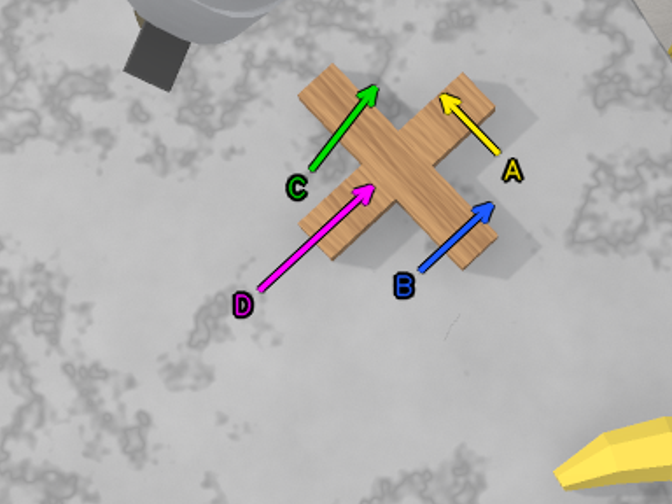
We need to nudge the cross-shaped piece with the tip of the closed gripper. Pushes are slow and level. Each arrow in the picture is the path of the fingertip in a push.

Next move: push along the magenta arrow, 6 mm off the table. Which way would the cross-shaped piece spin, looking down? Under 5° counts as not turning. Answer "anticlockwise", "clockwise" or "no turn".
no turn
